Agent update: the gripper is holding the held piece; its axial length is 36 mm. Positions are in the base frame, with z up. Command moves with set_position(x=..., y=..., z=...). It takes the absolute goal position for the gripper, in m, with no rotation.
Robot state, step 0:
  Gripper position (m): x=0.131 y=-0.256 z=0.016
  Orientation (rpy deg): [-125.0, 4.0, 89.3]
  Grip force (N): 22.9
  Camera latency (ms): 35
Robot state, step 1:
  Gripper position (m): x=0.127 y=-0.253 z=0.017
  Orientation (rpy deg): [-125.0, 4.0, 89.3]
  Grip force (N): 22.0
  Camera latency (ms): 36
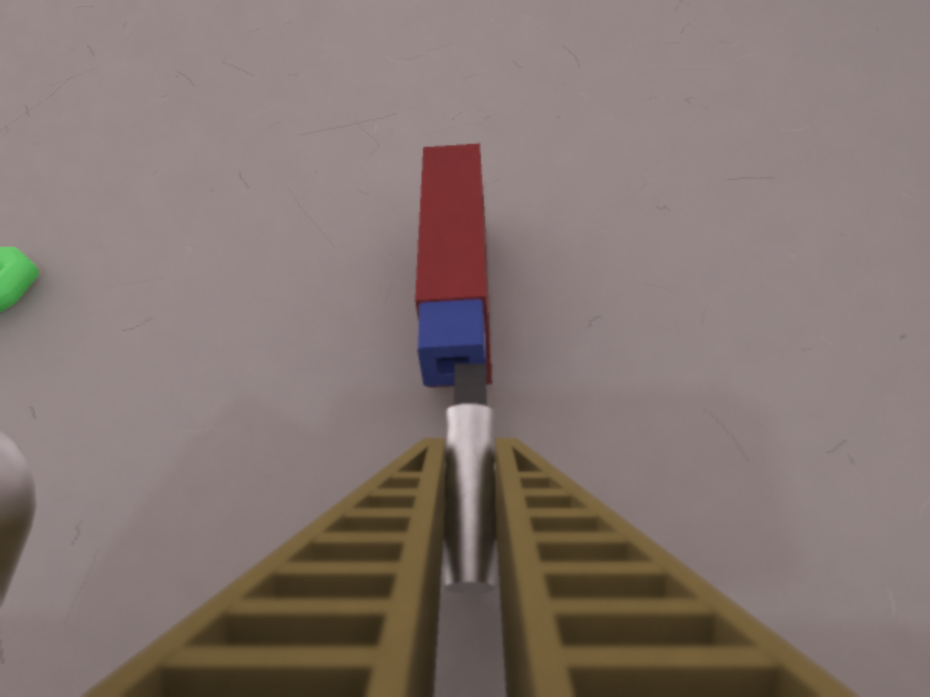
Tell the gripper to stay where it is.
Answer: set_position(x=0.127, y=-0.253, z=0.017)
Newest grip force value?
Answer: 22.0 N
